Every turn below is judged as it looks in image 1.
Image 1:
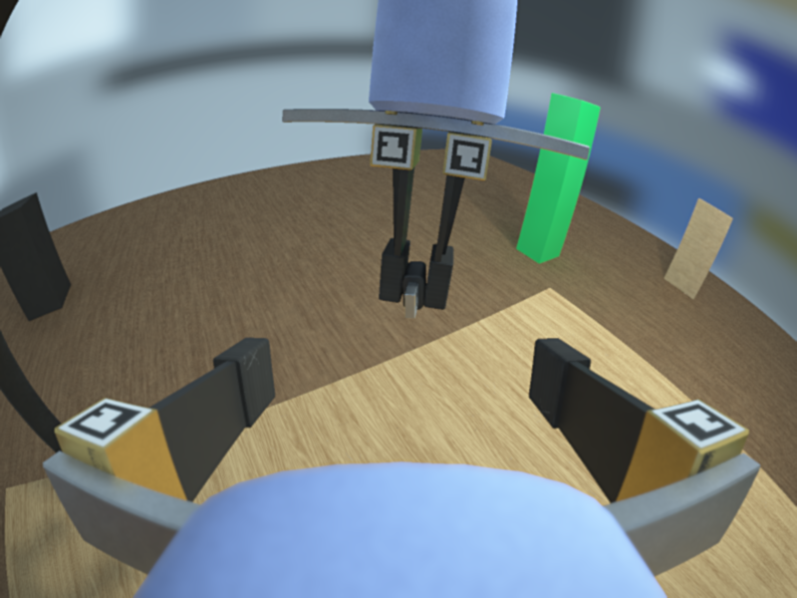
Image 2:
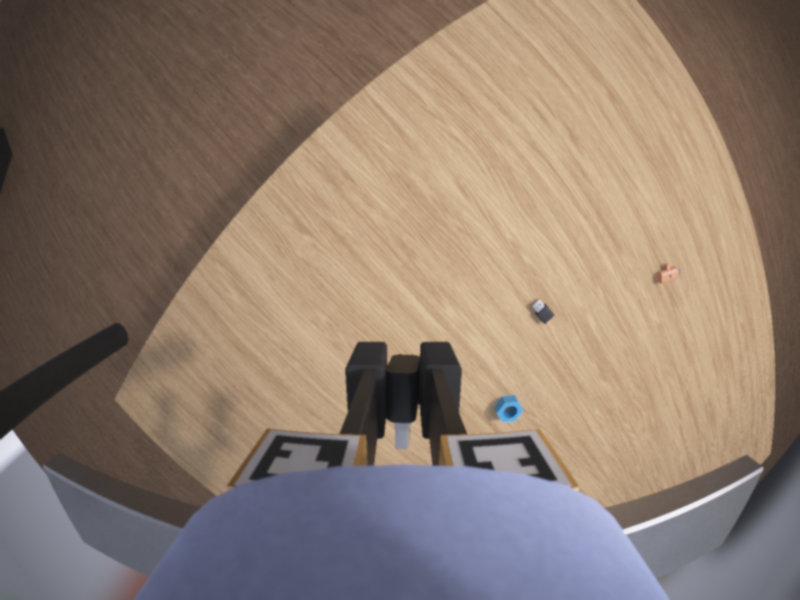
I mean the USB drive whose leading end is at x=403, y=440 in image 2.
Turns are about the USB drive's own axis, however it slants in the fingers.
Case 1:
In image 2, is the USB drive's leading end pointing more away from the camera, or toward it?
Away
